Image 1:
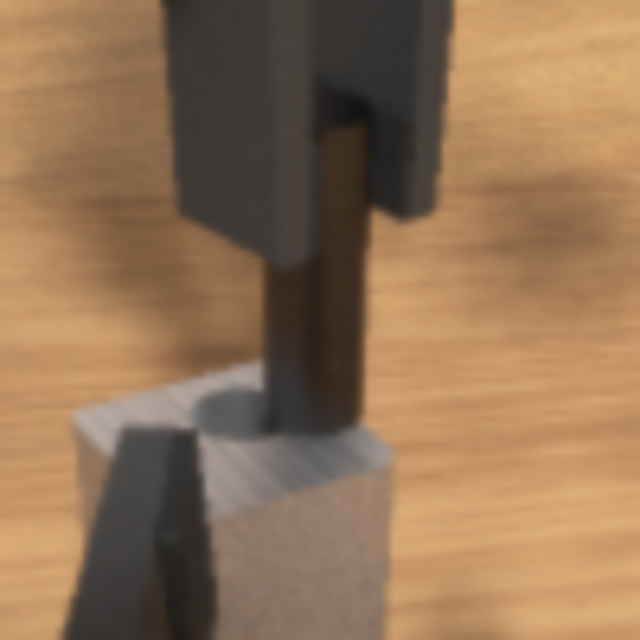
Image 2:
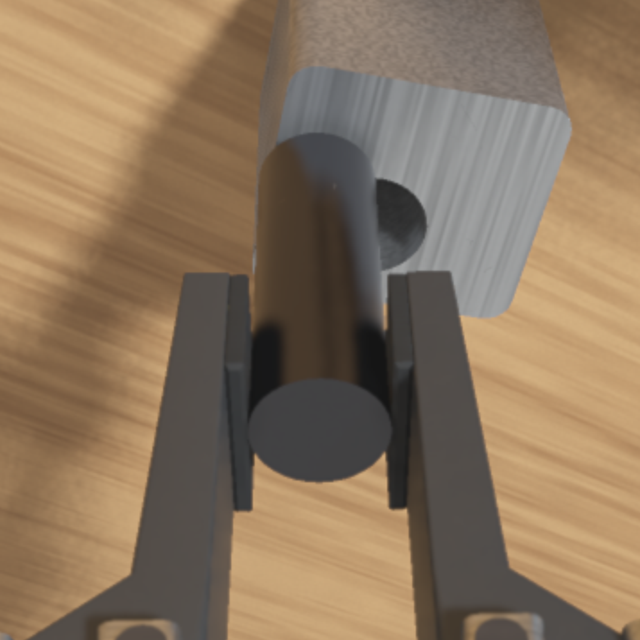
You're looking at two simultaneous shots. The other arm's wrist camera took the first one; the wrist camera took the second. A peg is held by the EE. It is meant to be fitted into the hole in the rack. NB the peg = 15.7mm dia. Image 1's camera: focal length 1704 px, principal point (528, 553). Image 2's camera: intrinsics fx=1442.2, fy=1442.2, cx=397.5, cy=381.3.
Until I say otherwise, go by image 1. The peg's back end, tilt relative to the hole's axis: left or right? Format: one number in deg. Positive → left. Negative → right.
0
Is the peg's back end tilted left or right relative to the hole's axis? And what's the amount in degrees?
0°
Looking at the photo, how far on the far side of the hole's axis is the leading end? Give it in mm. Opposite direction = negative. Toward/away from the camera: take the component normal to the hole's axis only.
-2
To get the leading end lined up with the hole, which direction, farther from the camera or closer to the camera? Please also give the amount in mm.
farther, 2 mm
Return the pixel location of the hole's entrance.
(241, 413)
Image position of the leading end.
(313, 410)
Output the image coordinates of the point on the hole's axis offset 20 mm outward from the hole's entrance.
(240, 298)
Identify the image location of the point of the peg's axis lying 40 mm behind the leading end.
(317, 167)
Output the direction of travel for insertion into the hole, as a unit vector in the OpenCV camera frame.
[-0.09, 0.81, 0.58]
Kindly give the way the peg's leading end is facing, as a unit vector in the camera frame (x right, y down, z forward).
[-0.09, 0.81, 0.58]
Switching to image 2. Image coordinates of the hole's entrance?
(369, 226)
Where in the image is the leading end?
(317, 182)
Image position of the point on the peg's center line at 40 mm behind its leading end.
(319, 380)
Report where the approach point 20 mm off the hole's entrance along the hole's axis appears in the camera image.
(374, 316)
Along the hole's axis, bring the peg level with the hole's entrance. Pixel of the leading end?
(317, 175)
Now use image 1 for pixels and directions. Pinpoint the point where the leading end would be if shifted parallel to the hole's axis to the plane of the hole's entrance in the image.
(312, 419)
